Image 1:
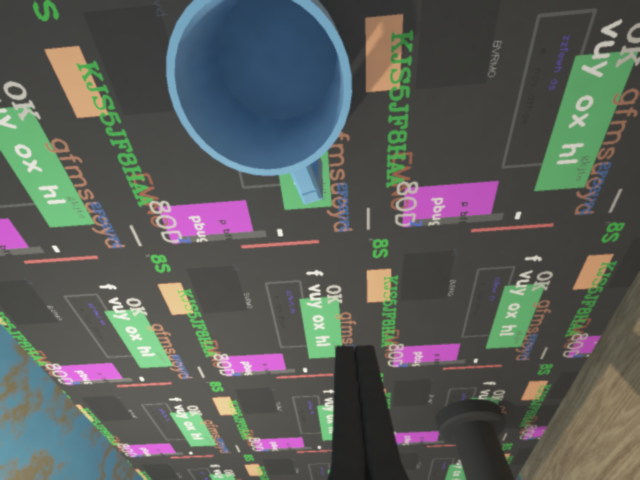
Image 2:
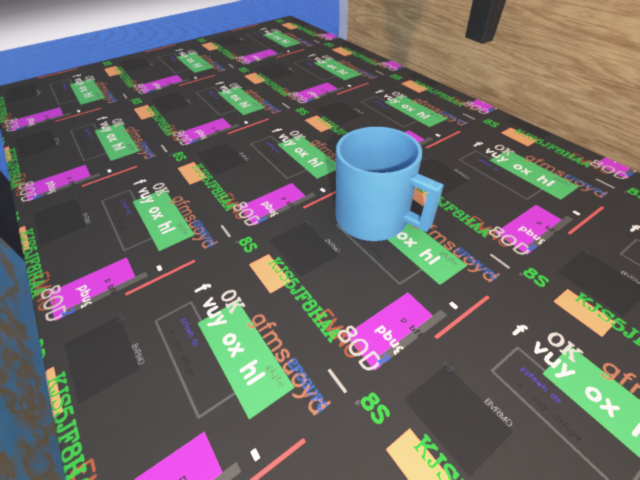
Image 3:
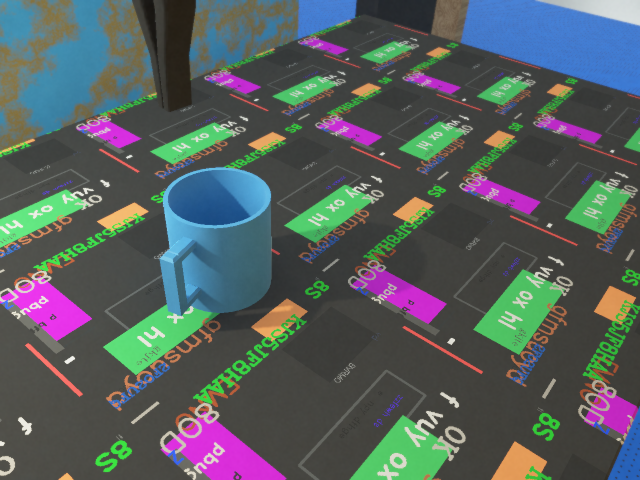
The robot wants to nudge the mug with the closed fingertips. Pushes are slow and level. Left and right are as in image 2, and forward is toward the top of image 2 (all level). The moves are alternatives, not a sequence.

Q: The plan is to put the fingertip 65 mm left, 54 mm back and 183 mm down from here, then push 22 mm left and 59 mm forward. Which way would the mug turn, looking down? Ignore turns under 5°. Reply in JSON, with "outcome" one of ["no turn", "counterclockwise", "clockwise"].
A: {"outcome": "clockwise"}

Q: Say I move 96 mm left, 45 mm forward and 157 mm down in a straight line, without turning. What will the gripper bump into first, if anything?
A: The mug

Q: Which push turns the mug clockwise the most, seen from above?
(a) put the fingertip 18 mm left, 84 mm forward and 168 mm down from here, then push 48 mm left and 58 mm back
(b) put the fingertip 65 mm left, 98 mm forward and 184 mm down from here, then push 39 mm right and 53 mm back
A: (b)

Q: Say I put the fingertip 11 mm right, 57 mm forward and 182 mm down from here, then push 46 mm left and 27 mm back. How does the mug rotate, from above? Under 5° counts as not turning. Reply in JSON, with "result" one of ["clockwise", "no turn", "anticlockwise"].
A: {"result": "no turn"}

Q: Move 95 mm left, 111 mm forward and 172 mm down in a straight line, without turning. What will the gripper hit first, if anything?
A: The mug

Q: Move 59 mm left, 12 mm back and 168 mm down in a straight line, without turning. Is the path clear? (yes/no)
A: no
